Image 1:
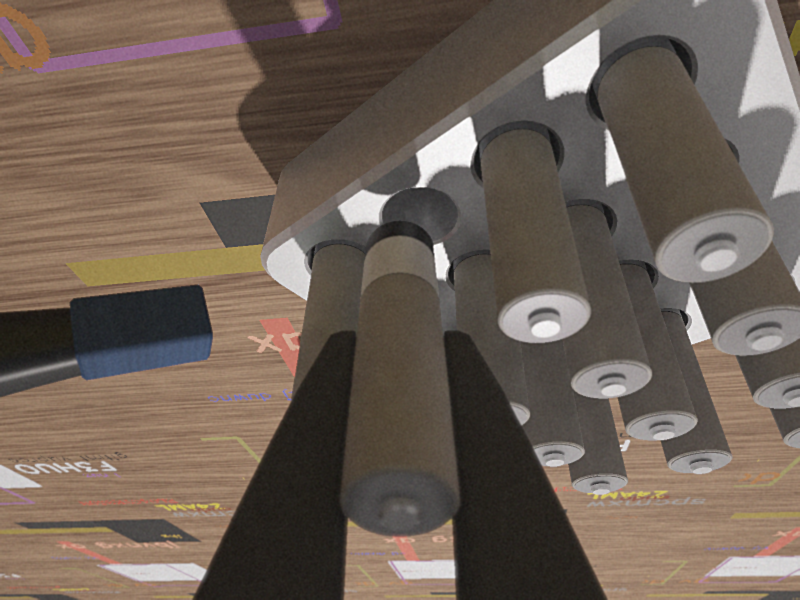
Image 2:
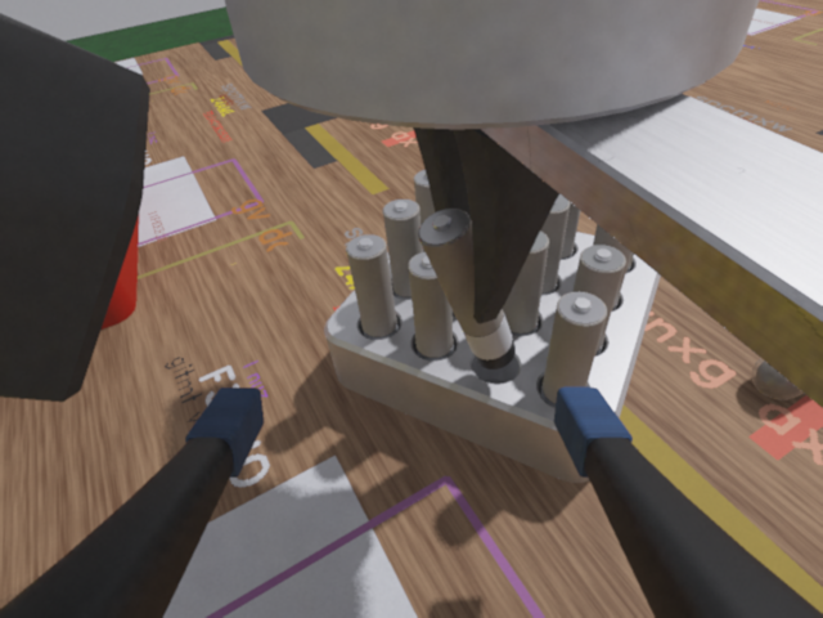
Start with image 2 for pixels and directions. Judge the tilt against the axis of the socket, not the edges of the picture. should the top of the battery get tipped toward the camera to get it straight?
no
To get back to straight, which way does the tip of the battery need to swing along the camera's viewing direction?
Toward the camera
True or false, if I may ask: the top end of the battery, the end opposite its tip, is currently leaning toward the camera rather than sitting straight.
True
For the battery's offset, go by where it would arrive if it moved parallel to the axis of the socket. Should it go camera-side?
No.
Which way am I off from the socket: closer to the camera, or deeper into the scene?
Closer to the camera.
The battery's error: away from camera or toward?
Toward the camera.
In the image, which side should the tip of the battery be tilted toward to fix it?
Left
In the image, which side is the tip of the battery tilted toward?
Right
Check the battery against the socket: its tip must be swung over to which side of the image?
Left
